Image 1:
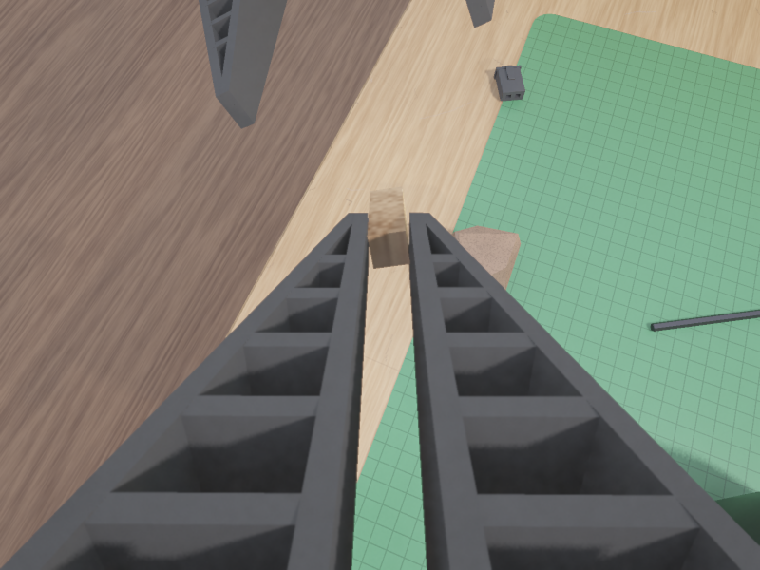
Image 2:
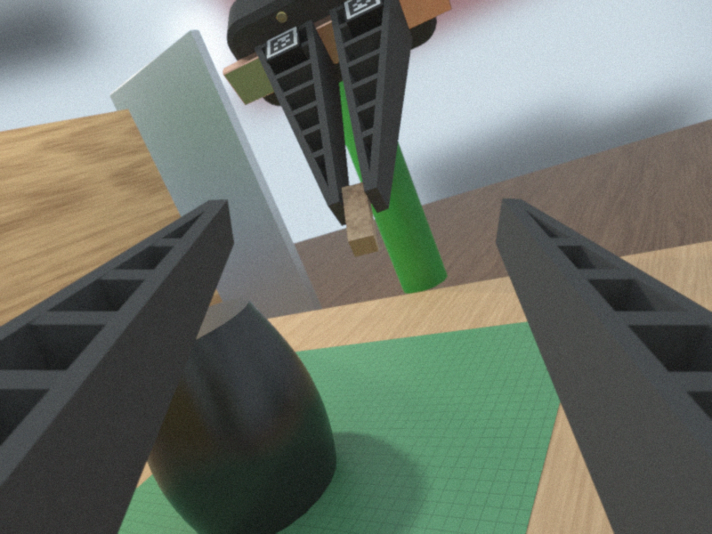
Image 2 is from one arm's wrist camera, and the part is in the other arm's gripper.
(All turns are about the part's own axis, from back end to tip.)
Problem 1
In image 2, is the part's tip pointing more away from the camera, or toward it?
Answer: toward
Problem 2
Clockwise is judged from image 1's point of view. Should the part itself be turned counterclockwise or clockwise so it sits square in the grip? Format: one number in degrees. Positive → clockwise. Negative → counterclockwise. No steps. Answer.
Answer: 8
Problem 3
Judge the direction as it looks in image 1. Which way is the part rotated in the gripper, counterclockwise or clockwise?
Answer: counterclockwise
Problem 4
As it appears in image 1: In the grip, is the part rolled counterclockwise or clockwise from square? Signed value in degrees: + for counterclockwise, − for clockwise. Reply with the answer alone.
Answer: 8
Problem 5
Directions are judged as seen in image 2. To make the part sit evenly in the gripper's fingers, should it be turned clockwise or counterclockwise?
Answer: counterclockwise
